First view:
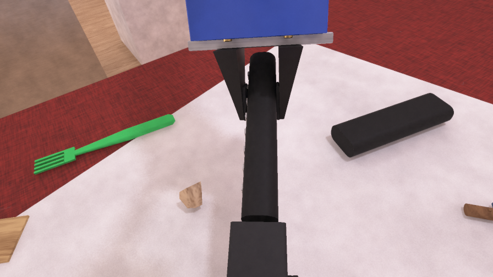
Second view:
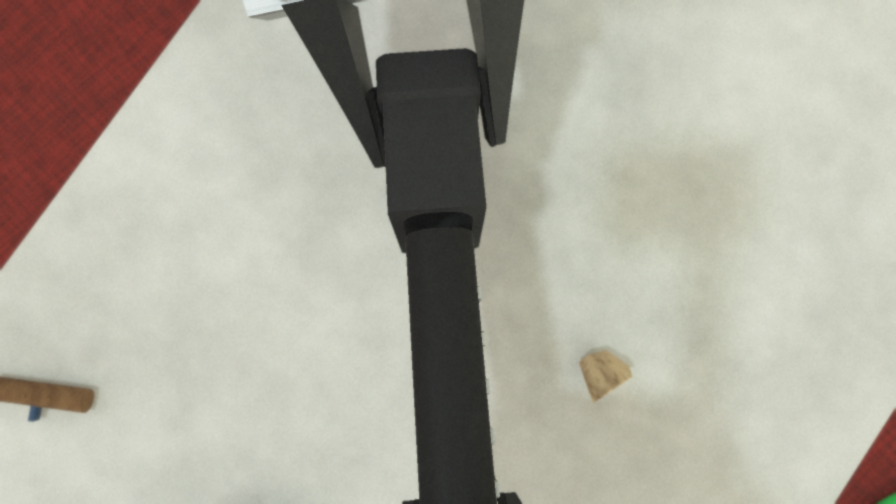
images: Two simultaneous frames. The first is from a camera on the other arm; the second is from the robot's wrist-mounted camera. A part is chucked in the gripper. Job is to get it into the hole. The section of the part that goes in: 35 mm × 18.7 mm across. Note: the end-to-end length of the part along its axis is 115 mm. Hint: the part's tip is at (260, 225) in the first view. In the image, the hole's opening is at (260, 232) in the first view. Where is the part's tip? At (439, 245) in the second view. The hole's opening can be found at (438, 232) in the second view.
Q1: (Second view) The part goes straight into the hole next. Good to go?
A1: Yes. It's lined up and straight, so slide it straight in.
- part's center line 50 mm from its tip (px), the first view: (262, 144)
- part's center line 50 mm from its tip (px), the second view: (452, 423)
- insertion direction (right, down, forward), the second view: [-0.07, -0.96, 0.26]
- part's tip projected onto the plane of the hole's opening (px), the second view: (438, 232)
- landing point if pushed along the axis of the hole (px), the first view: (260, 232)
